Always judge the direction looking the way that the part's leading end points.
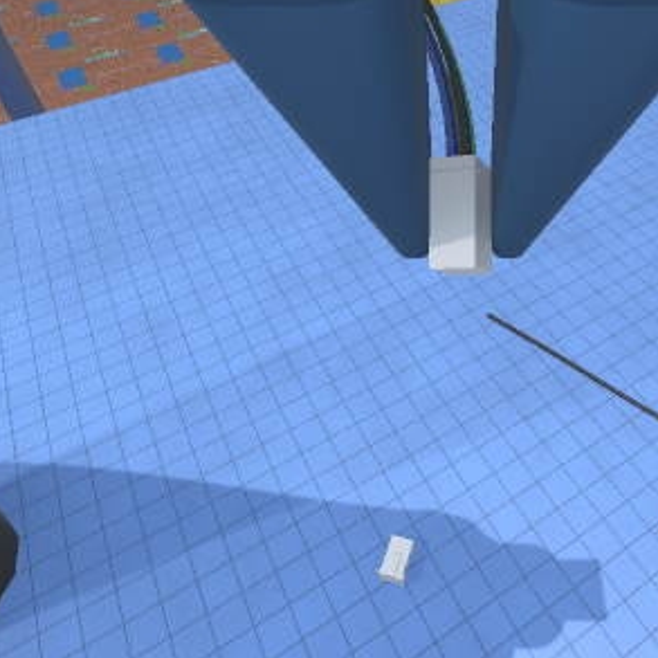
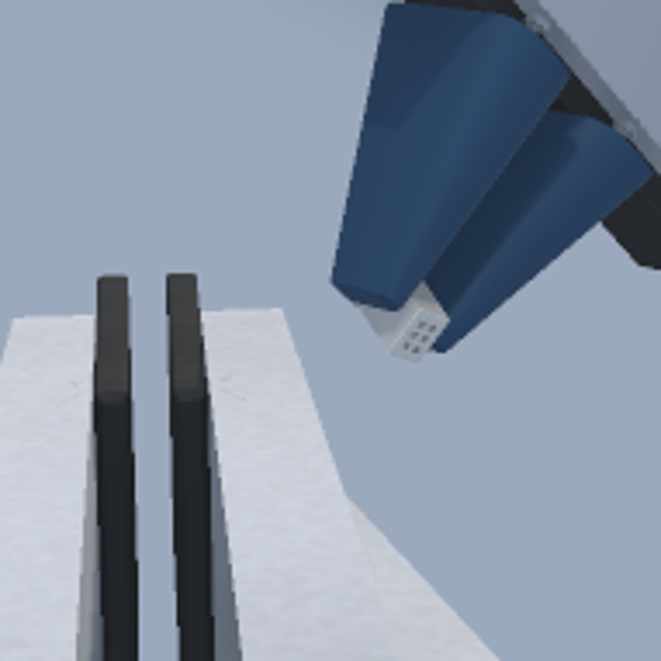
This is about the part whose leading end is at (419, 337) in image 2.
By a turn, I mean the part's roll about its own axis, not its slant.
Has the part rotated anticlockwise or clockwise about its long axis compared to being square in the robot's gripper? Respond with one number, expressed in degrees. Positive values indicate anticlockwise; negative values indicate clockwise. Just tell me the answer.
-18
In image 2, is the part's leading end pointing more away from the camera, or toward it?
toward
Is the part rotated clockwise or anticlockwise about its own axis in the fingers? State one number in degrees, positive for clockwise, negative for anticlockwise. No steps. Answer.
18
